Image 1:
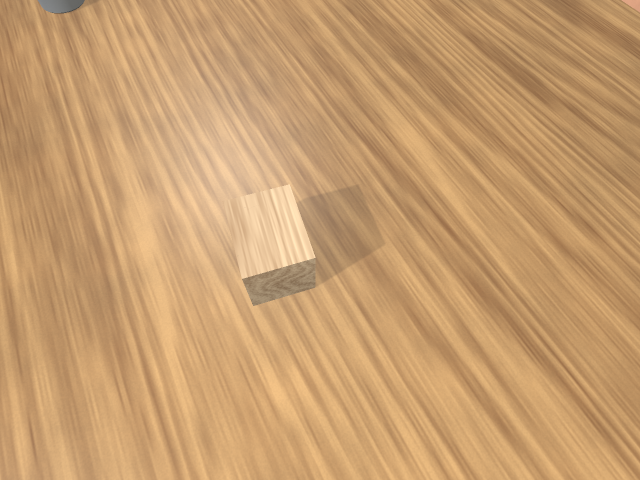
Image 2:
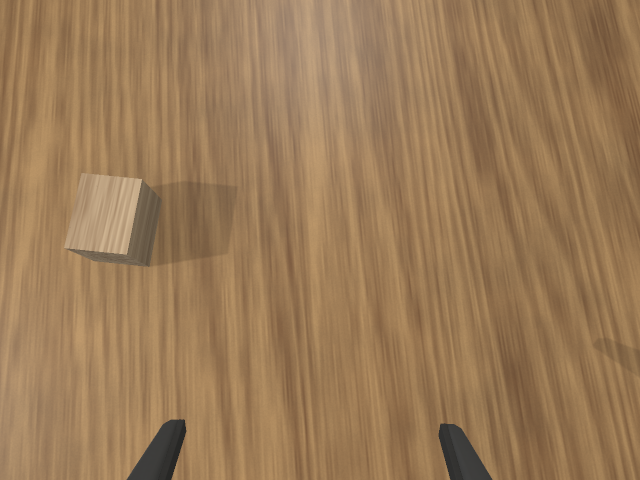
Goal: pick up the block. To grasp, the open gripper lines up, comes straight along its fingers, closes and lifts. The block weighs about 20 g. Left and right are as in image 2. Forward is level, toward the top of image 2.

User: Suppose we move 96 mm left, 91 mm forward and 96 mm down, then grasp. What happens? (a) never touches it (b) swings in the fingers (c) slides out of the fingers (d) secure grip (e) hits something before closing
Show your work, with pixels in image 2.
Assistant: Open fingertips: (47, 194) and (176, 196)
Their height above the table: 28 mm
Way in: clear.
The fingers overlap it by 6 mm from their tips.
Width at the pads: 29 mm
Once gripped, the pads press on it about 5° from head-on.
Weight: about 20 g
Center of mass: (116, 222)
The pads can hold that.
Answer: d

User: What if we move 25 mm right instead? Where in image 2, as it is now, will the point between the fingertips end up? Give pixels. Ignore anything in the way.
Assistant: (418, 426)

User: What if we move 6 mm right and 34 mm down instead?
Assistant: (332, 411)

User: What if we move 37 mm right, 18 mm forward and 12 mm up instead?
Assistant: (474, 351)

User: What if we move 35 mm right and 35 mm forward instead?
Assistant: (447, 281)

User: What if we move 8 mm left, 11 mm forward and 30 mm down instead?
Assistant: (287, 373)

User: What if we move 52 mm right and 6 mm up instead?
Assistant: (539, 430)

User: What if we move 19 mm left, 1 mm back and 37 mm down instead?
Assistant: (252, 414)
